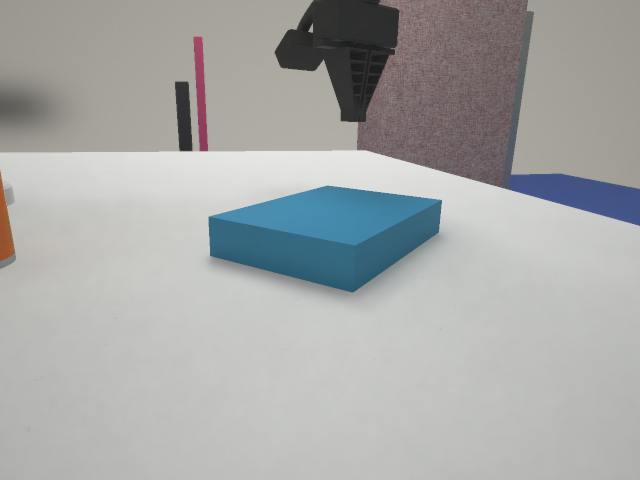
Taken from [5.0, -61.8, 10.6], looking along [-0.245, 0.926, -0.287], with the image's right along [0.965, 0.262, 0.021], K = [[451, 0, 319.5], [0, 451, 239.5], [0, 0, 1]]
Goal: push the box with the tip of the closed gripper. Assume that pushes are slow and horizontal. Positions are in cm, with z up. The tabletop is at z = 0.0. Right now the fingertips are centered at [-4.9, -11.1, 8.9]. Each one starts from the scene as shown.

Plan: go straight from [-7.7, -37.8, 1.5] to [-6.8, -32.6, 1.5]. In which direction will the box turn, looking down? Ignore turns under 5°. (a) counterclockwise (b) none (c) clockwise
c

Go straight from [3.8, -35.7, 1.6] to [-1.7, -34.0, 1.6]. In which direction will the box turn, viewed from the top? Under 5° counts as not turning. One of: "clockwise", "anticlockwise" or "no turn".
clockwise

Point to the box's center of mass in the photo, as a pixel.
[336, 225]

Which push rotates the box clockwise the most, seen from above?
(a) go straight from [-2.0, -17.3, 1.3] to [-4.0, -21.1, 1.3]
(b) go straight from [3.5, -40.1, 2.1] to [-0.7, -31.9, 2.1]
(b)

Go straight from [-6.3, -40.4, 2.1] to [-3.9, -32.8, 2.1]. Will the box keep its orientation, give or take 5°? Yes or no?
Yes
